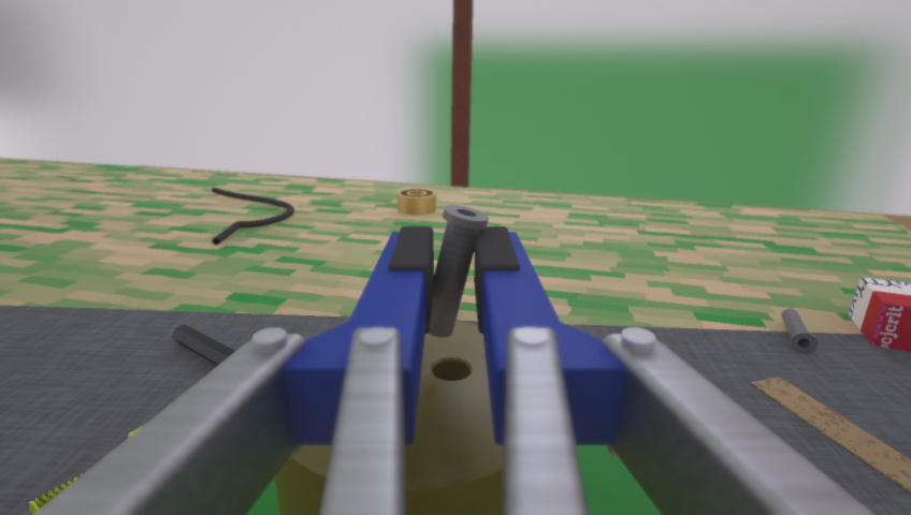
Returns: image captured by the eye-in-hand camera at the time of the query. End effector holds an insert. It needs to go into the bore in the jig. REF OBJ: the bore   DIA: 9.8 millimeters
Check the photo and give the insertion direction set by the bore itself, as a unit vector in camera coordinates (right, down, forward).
[-0.02, 0.94, 0.34]
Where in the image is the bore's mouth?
[451, 368]
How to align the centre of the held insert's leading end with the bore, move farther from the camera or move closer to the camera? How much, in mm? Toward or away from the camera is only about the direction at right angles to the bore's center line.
closer, 3.4 mm
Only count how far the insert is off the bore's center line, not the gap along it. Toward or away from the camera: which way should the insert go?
Toward the camera
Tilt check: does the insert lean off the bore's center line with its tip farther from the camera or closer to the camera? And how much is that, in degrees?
farther, 1°
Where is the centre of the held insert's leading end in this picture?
[437, 329]
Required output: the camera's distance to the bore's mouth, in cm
13.5 cm
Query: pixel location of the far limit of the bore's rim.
[451, 358]
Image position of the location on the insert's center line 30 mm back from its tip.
[464, 219]
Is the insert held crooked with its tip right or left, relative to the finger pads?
left
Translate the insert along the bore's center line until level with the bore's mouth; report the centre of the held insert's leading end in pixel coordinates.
[437, 361]
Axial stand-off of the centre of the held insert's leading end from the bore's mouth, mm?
9.5 mm
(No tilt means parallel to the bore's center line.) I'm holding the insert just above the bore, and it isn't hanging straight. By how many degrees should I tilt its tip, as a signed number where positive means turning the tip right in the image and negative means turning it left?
12°
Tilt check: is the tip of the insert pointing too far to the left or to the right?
left
